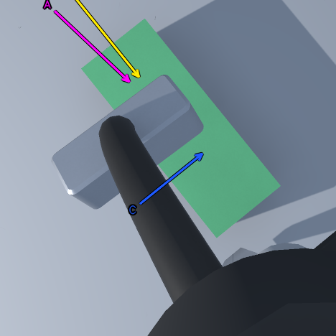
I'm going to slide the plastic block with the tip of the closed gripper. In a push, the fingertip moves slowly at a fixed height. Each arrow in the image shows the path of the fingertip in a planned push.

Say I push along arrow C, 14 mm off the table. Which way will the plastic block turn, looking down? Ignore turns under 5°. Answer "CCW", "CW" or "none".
CCW
